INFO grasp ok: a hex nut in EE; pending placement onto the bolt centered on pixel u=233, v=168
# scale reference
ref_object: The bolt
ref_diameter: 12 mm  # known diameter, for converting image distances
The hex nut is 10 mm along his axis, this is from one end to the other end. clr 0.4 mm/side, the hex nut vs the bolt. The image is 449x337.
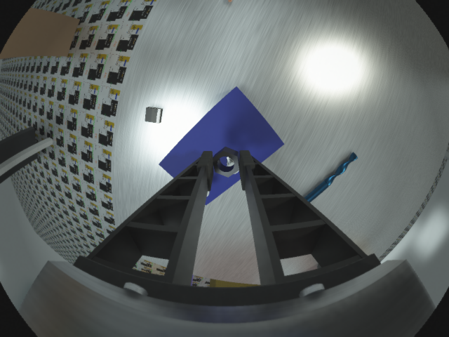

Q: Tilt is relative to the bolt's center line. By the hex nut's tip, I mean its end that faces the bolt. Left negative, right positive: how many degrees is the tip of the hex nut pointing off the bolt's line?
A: 9°

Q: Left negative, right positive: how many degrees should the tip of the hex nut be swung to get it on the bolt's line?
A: -9°

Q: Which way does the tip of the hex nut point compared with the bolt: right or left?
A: Right

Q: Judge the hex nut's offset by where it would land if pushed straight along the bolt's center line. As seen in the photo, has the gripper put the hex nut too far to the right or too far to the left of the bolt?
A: It has put it too far to the left.

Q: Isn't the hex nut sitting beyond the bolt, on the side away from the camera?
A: No
